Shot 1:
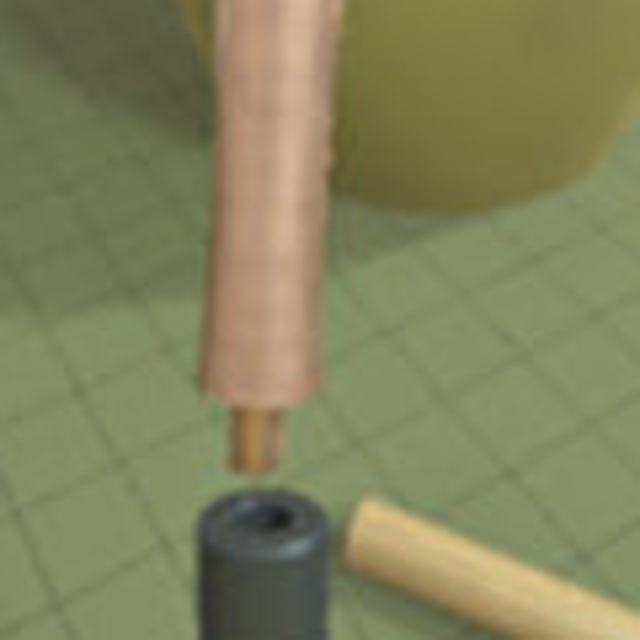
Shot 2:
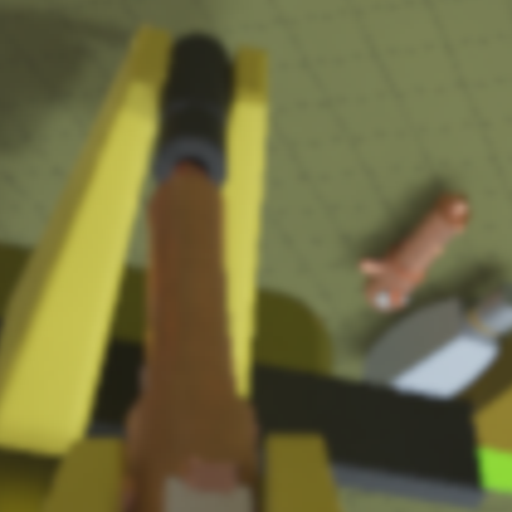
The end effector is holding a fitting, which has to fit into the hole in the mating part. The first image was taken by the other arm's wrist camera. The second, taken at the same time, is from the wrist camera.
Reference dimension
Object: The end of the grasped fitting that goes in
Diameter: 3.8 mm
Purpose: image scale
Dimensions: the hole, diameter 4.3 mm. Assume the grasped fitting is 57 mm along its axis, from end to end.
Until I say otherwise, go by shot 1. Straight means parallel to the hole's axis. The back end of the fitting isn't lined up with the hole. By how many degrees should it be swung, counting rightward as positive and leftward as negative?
-3°
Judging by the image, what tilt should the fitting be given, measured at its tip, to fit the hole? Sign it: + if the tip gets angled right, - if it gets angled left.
3°
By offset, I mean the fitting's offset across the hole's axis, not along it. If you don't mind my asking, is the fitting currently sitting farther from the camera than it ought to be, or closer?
farther
